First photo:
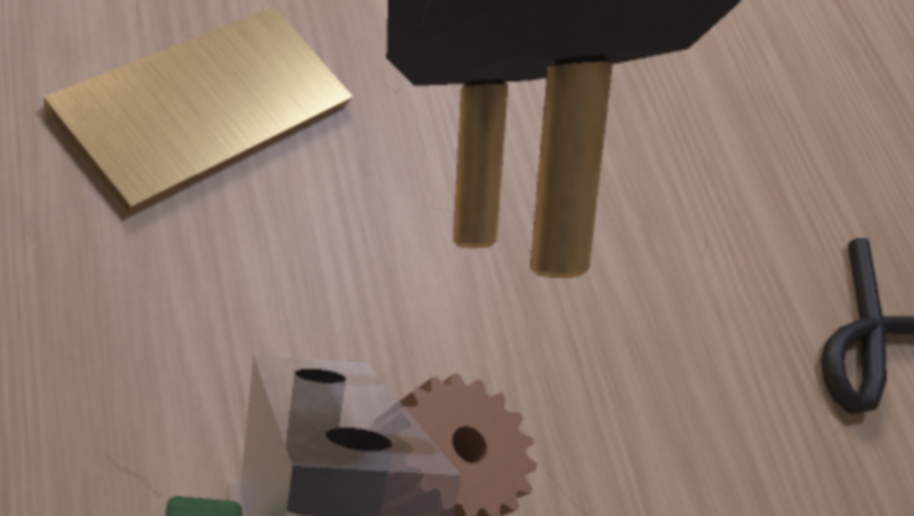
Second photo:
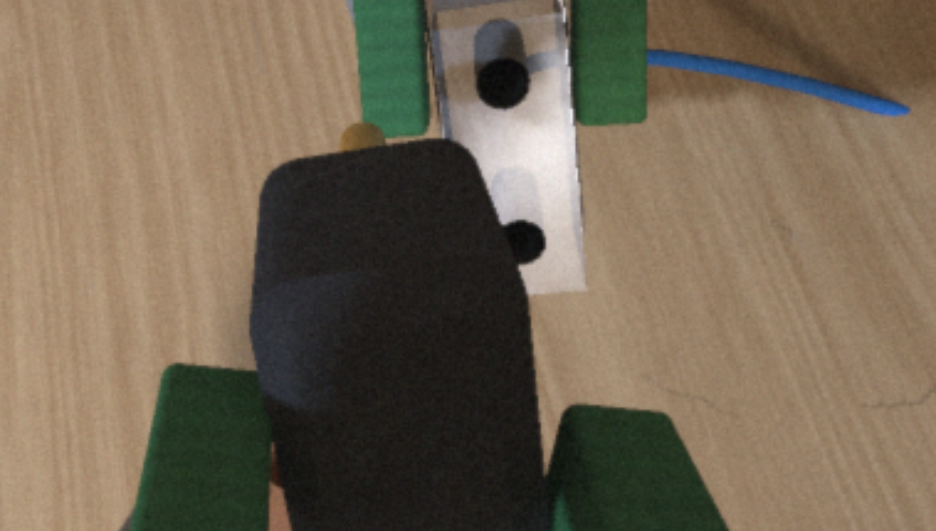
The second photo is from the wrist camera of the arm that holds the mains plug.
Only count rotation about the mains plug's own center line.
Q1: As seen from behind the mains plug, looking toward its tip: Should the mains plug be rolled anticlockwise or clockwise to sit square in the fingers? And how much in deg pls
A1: 15.9° clockwise

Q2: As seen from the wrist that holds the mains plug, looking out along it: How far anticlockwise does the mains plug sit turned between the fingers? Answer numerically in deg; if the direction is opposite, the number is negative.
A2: 15.9

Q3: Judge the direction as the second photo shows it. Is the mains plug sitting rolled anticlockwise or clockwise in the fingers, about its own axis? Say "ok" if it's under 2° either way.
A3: Anticlockwise
